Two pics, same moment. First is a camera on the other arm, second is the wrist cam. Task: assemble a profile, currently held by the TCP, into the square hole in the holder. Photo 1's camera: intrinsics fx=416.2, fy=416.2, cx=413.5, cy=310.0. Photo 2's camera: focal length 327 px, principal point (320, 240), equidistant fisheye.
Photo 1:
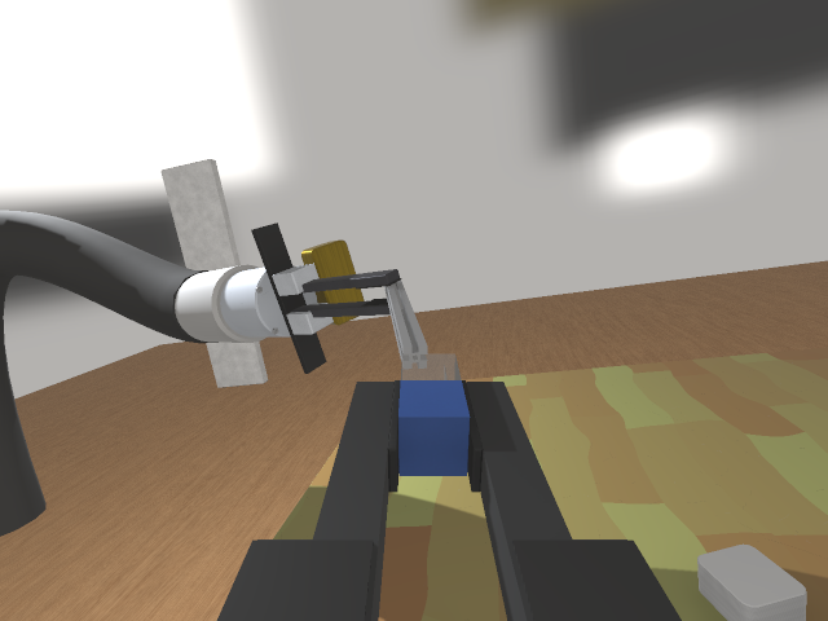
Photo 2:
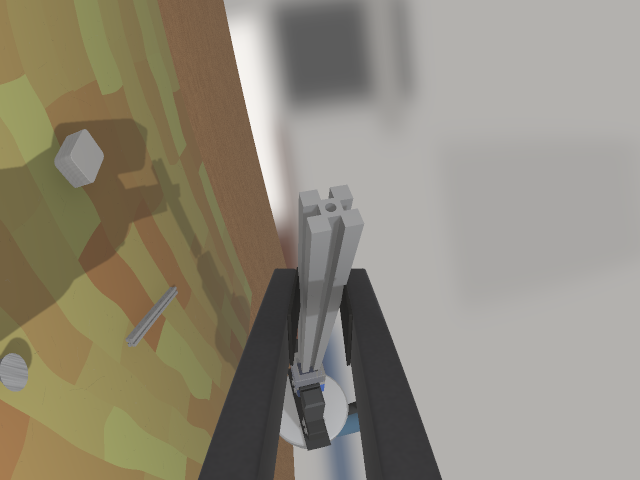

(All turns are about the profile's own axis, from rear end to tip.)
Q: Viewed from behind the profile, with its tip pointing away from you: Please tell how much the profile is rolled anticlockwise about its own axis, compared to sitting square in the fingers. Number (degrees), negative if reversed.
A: 15

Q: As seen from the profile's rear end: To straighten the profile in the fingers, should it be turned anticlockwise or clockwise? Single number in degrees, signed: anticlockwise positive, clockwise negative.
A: -15

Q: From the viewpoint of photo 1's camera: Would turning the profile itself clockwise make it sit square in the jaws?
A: No

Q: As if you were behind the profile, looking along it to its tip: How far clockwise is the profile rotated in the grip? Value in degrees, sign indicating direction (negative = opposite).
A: -15
